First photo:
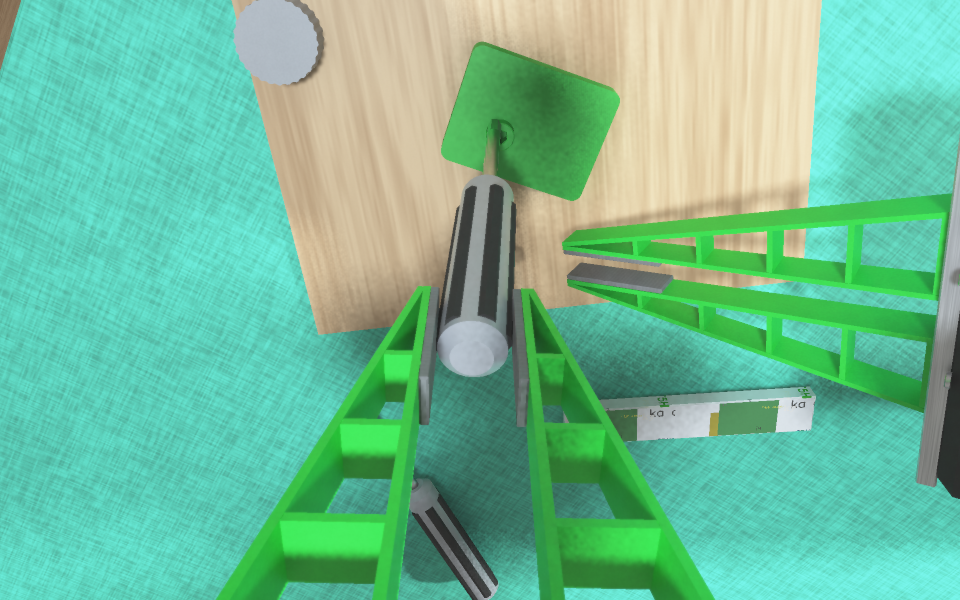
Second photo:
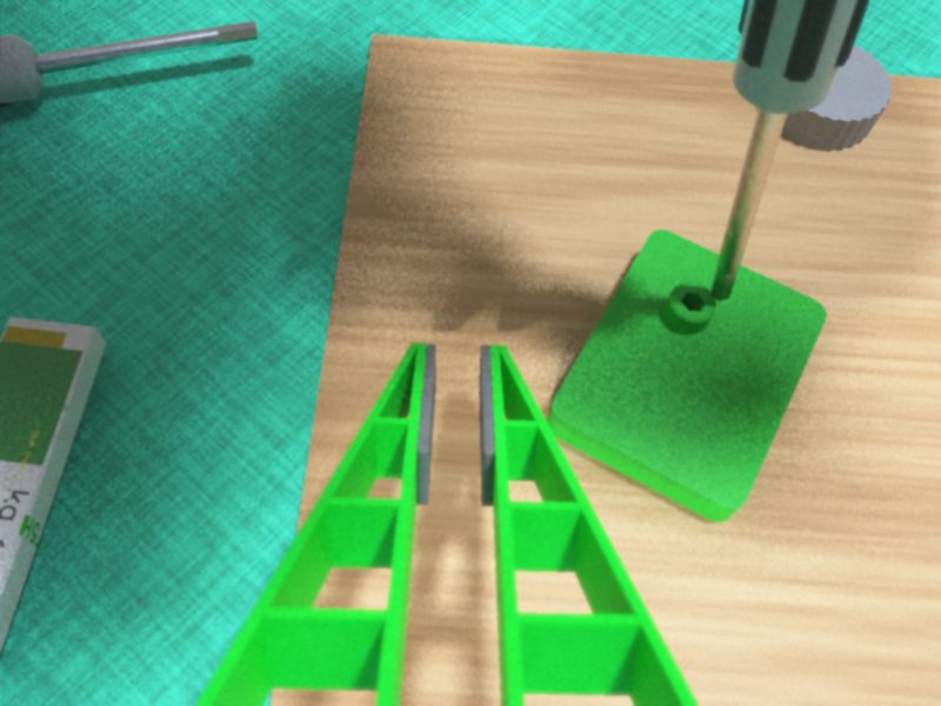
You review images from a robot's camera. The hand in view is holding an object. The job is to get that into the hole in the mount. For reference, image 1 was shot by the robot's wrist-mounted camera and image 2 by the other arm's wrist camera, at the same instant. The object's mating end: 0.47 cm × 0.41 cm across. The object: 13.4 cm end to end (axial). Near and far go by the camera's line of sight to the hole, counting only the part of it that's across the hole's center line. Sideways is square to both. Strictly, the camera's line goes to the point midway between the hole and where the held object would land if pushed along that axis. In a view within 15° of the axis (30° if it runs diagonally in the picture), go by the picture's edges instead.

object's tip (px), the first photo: (494, 124)
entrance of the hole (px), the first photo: (500, 137)
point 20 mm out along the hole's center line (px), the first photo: (501, 152)
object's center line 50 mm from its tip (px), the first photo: (488, 185)
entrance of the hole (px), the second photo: (693, 301)
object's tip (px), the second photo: (720, 293)
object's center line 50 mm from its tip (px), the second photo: (770, 120)
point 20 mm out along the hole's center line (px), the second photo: (721, 248)
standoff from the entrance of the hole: 1.7 mm
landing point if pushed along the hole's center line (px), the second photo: (717, 297)
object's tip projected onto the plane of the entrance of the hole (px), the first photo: (494, 123)
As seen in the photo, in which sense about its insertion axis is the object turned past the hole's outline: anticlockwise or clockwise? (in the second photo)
anticlockwise
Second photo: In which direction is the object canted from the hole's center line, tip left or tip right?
right
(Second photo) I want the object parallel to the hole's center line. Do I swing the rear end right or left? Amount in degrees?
right, 8 degrees
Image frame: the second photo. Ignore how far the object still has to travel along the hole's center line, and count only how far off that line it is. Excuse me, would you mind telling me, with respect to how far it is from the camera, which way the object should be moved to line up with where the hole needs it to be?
Nearer the camera
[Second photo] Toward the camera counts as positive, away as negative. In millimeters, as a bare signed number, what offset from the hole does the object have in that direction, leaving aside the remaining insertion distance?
-3.7
